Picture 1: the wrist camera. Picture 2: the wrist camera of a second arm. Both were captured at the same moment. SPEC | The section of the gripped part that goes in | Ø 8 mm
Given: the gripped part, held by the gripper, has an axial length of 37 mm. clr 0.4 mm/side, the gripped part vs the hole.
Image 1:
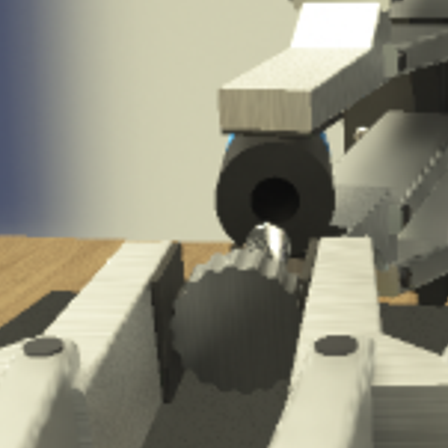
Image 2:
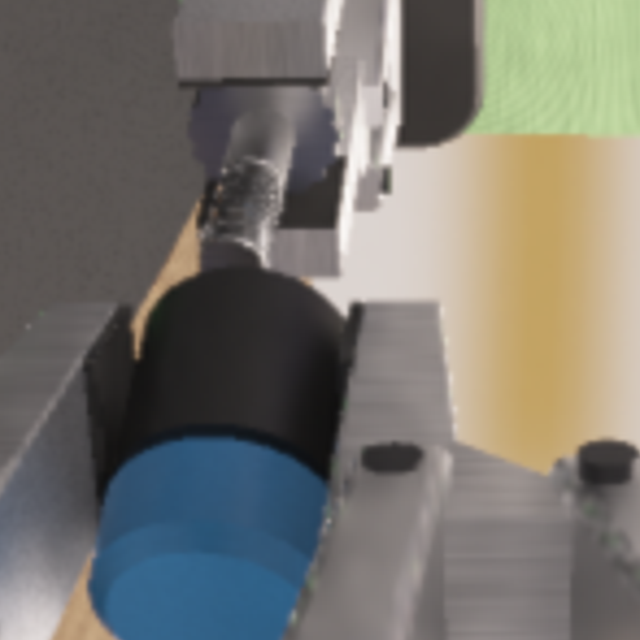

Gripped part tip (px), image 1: (268, 245)
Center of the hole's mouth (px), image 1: (275, 201)
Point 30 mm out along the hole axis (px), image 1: (271, 257)
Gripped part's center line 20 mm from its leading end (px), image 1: (253, 288)
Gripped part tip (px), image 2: (232, 267)
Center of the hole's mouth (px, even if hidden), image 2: (248, 349)
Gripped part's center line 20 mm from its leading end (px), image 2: (253, 175)
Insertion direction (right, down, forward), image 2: [-0.03, 0.63, -0.78]
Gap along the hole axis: 0.0146 m
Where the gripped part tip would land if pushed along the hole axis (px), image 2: (216, 357)
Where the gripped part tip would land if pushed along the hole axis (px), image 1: (270, 219)

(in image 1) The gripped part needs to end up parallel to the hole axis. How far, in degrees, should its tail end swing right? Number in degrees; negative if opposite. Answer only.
5.0

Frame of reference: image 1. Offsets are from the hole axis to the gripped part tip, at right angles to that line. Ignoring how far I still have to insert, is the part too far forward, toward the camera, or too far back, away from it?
It's too far back.
